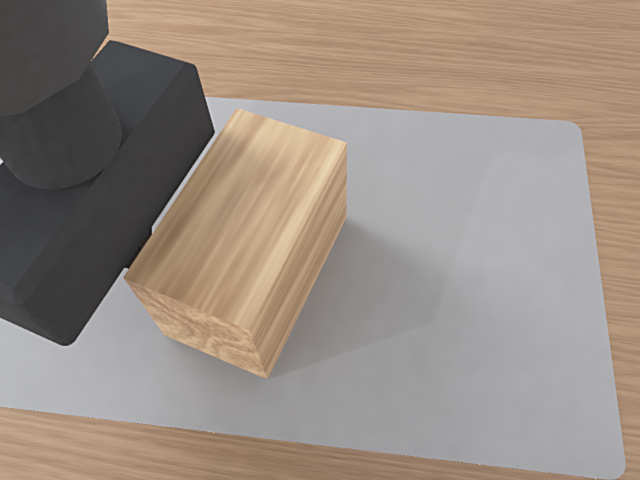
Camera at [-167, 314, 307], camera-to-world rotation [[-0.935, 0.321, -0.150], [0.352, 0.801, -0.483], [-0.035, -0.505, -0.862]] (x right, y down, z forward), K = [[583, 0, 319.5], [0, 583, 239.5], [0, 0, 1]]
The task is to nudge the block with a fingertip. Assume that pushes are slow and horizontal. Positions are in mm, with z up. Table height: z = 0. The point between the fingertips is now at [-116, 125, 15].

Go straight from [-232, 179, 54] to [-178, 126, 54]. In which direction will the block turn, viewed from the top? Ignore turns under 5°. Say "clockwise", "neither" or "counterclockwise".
counterclockwise
